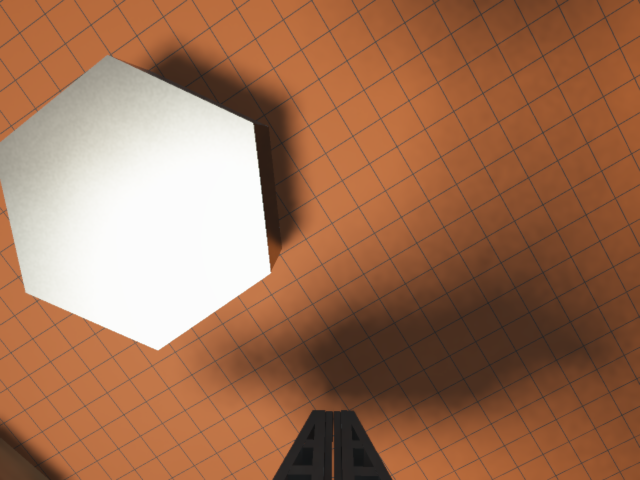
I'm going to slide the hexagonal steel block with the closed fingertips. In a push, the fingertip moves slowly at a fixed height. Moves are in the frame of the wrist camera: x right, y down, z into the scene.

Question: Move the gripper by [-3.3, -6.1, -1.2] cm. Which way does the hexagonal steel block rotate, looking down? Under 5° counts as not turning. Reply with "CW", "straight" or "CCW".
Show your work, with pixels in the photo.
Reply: The push goes from [333, 418] to [204, 197].
In the photo, it goes mostly up.
The center of mass is at [154, 204].
The push's line passes right of the center of mass.
Pushing up, right of the center of mass, turns it counterclockwise.
Answer: CCW

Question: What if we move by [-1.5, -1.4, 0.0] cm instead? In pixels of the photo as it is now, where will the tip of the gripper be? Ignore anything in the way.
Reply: [278, 367]
